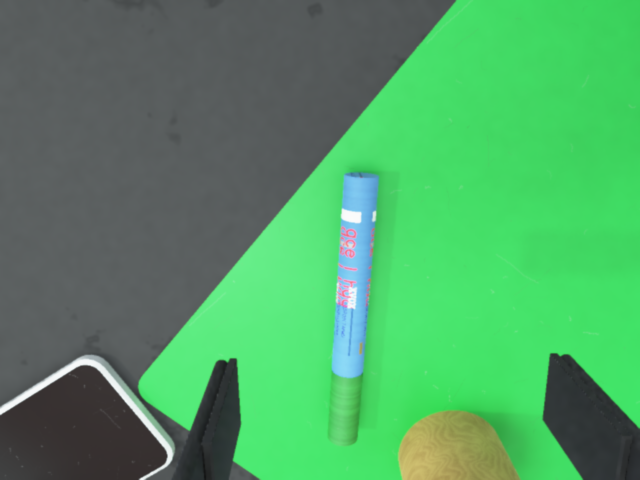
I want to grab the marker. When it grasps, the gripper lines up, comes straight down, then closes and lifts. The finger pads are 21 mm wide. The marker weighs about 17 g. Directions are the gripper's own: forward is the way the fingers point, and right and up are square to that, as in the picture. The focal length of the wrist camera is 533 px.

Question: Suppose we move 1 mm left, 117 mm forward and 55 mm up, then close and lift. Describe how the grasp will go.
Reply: The fingers miss it, and close on air.

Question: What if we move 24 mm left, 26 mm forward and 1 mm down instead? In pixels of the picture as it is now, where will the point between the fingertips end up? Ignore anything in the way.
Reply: [306, 347]

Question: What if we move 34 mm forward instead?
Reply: [378, 333]
